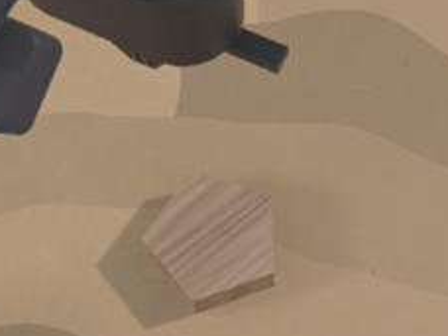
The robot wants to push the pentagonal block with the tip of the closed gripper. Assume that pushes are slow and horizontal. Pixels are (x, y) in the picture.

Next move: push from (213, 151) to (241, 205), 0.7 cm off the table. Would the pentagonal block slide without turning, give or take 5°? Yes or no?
No
